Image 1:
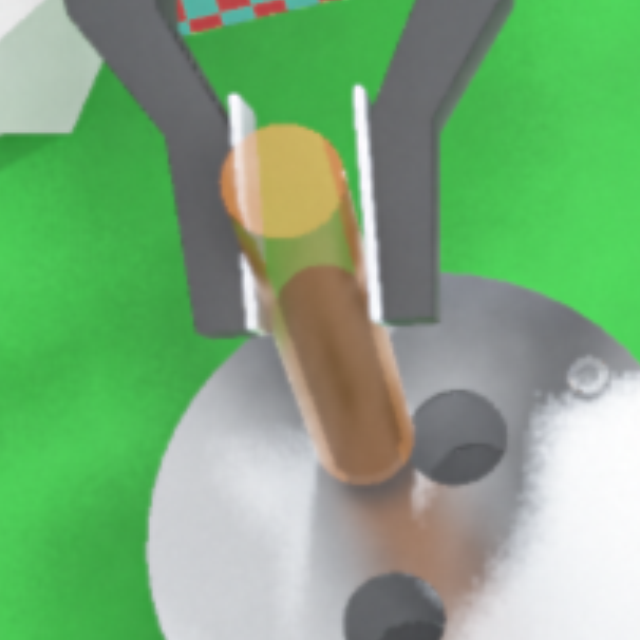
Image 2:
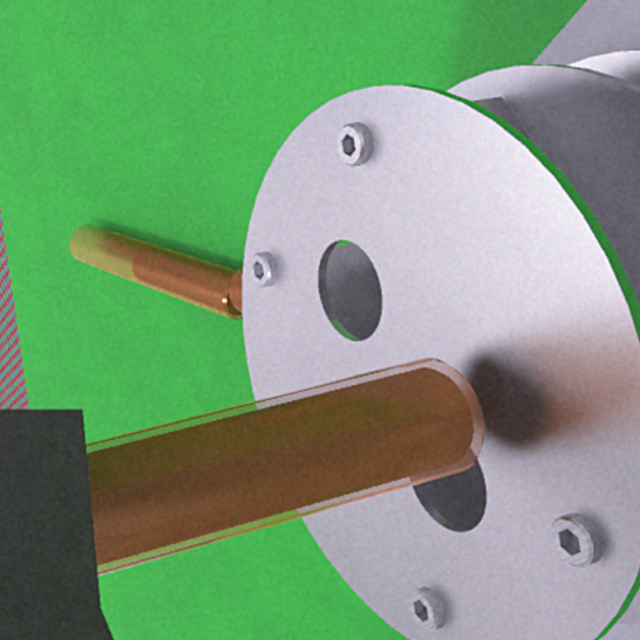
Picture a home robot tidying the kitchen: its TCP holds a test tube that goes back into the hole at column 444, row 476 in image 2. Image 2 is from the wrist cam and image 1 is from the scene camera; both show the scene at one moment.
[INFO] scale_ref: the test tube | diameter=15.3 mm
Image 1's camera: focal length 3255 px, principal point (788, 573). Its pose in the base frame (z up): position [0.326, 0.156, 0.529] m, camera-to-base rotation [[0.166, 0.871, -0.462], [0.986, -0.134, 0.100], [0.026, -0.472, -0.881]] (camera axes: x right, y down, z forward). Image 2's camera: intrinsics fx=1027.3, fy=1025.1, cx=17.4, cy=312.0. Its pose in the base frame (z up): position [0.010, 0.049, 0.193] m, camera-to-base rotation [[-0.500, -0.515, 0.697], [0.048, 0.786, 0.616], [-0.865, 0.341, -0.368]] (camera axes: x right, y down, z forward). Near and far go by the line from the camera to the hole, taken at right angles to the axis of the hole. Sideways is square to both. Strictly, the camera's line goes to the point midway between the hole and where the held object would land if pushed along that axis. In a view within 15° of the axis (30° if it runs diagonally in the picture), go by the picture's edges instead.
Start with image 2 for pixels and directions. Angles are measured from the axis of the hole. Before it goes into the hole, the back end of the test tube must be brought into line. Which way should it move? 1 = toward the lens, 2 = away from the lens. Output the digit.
1
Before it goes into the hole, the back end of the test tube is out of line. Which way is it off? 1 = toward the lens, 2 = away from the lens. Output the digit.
2
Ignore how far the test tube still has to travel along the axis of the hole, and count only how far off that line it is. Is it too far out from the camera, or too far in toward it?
Too far in toward the camera, 11 mm.
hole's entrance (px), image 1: (456, 437)
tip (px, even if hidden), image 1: (364, 439)
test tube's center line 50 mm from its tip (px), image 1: (327, 321)
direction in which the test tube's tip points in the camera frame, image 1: [-0.02, 0.29, 0.96]
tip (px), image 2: (447, 412)
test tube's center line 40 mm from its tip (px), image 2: (168, 488)
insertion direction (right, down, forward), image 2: [0.94, -0.18, 0.29]
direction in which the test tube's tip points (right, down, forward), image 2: [0.95, -0.20, 0.25]
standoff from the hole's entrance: 4 mm
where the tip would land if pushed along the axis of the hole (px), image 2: (474, 405)
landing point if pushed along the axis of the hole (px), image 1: (368, 449)
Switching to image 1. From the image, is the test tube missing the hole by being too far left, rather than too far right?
Yes
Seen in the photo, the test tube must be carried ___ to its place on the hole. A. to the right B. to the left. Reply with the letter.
A
